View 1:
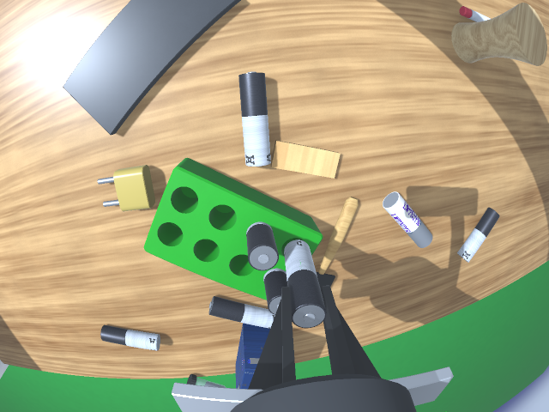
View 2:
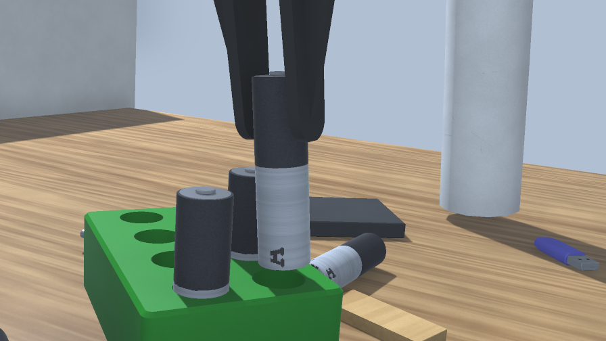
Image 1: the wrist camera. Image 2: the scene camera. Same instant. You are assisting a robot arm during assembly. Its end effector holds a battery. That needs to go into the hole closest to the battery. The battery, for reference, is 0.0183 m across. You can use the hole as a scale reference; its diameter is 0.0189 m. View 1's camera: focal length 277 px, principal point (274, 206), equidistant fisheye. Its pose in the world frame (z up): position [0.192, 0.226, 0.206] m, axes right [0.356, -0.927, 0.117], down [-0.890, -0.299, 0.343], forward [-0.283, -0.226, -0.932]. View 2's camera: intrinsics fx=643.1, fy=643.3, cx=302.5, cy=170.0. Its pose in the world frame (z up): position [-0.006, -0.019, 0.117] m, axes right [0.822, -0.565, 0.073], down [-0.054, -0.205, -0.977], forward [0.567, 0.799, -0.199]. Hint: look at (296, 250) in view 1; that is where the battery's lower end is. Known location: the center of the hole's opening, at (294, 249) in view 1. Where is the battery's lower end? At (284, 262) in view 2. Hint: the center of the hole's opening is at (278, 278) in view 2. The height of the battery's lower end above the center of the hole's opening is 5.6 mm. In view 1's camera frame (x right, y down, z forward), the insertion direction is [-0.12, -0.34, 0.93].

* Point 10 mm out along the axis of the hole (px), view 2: (280, 251)

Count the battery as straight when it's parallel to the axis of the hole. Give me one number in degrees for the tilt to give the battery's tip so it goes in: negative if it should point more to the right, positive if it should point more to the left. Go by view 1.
+6°
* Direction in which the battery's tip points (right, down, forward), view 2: [0.02, 0.98, 0.18]
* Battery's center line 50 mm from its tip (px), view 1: (305, 297)

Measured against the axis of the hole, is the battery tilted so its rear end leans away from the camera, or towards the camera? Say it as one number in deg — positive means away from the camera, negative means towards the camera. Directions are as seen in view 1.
0
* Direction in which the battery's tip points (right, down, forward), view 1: [-0.03, -0.38, 0.92]
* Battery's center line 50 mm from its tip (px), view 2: (280, 120)
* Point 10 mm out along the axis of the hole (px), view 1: (297, 256)
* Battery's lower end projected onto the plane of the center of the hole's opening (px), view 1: (295, 247)
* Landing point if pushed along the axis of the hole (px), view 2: (283, 277)
